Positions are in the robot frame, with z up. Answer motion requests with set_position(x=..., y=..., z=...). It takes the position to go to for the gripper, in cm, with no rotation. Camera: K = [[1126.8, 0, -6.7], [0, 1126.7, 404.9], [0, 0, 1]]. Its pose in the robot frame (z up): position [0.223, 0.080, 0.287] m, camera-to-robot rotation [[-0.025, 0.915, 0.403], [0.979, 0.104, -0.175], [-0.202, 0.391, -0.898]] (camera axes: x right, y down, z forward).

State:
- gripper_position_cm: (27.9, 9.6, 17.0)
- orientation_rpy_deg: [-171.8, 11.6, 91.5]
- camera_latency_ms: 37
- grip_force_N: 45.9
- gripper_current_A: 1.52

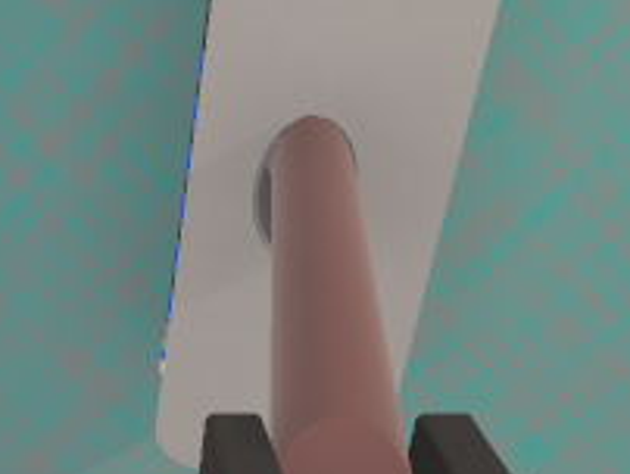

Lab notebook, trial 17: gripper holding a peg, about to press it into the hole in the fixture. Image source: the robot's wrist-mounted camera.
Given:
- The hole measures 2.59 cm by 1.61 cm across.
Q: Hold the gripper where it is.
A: set_position(x=27.9, y=9.6, z=17.0)
